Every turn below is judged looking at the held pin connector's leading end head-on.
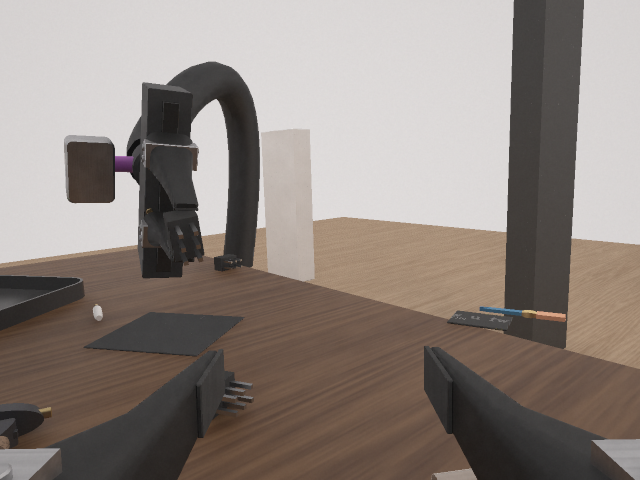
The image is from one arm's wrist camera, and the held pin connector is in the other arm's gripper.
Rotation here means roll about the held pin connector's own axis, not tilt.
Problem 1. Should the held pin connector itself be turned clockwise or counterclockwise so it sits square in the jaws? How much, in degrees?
clockwise, 13°

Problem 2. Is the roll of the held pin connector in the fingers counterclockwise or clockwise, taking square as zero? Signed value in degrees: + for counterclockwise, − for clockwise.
13
